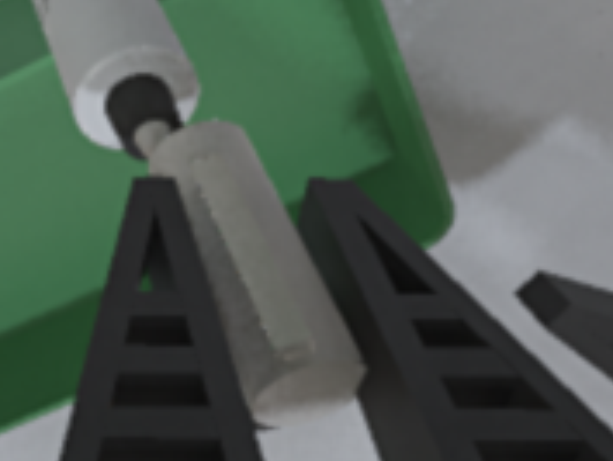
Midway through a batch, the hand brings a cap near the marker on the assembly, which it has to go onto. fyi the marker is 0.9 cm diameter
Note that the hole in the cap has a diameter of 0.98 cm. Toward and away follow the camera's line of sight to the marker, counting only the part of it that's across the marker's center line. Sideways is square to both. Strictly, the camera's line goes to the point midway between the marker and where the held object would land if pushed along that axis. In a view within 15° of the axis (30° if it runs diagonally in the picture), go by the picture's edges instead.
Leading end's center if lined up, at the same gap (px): (167, 169)
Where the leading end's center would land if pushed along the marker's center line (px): (192, 145)

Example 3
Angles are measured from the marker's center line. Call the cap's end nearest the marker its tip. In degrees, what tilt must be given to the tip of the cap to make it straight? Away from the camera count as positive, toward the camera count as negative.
+12°

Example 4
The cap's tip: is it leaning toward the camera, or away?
toward
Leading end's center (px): (197, 153)

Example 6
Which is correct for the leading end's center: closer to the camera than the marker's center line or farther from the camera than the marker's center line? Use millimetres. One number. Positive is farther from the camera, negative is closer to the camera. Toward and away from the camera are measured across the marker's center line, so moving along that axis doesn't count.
-0.4
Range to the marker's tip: 14.6 cm
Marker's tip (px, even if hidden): (163, 160)
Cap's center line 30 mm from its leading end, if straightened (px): (290, 345)
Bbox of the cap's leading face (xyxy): [148, 118, 246, 187]
